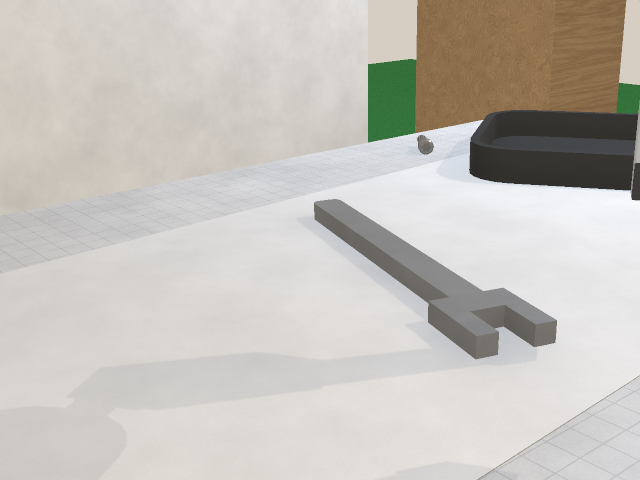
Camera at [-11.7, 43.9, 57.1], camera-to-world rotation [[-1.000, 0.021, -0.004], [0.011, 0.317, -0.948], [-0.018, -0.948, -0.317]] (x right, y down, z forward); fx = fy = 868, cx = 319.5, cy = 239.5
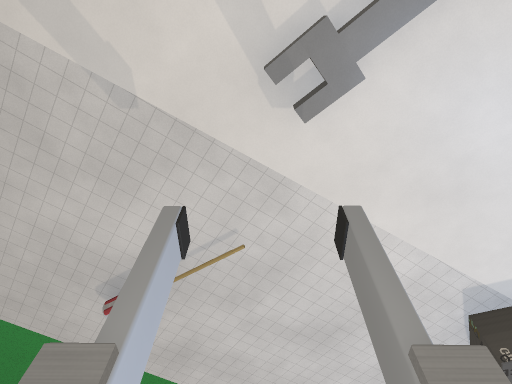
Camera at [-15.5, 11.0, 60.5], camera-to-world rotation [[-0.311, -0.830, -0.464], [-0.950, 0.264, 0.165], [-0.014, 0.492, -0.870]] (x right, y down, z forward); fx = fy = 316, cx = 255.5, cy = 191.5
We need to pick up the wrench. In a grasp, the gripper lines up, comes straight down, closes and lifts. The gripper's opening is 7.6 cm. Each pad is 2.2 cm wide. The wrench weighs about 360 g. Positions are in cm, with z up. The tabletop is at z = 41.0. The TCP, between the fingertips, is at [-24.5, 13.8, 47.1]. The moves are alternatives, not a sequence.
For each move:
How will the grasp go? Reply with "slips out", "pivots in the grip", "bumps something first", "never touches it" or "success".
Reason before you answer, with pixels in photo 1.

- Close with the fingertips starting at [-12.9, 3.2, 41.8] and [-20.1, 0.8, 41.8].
Open fingertips: [339, 272] and [475, 253]
Their height above the table: 0.8 cm
Way in: clear.
The fingers overlap it by 0.3 cm from their tips.
Width at the pads: 1.8 cm
Once gripped, the pads press on it head-on.
Weight: about 360 g
Center of mass: [409, 266], 0.1 cm horizontally from the middle of where it's gripped
The pads can hold that.
Answer: success

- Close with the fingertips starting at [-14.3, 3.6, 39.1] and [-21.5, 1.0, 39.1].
Open fingertips: [369, 323] and [500, 300]
Their height above the table: -1.9 cm
Way in: a finger hits the table at [514, 274].
Answer: bumps something first

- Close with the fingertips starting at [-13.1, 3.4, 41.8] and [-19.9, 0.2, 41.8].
Open fingertips: [343, 273] and [470, 249]
Their height above the table: 0.8 cm
Way in: clear.
The fingers overlap it by 0.3 cm from their tips.
Width at the pads: 1.8 cm
Once gripped, the pads press on it head-on.
Weight: about 360 g
Center of mass: [409, 266], 0.1 cm horizontally from the middle of where it's gripped
The pads can hold that.
Answer: success

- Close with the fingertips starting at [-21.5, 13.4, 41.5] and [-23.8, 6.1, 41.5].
Open fingertips: [569, 365] and [574, 294]
Their height above the table: 0.5 cm
Way in: clear.
The fingers overlap it by 0.6 cm from their tips.
They meet a corner or a slope.
That's too steep for friction to hold.
Answer: slips out

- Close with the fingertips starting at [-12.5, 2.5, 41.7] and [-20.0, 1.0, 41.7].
Open fingertips: [332, 269] and [473, 256]
Their height above the table: 0.7 cm
Way in: clear.
The fingers overlap it by 0.4 cm from their tips.
Width at the pads: 2.0 cm
Once gripped, the pads press on it head-on.
Weight: about 360 g
Center of mass: [409, 266], 0.2 cm horizontally from the middle of where it's gripped
The pads can hold that.
Answer: success

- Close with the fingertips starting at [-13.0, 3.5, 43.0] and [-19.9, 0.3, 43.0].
Open fingertips: [341, 251] and [469, 228]
Their height above the table: 2.0 cm
Way in: clear.
Between the pads: nothing. They close 0.9 cm short of it.
Answer: never touches it
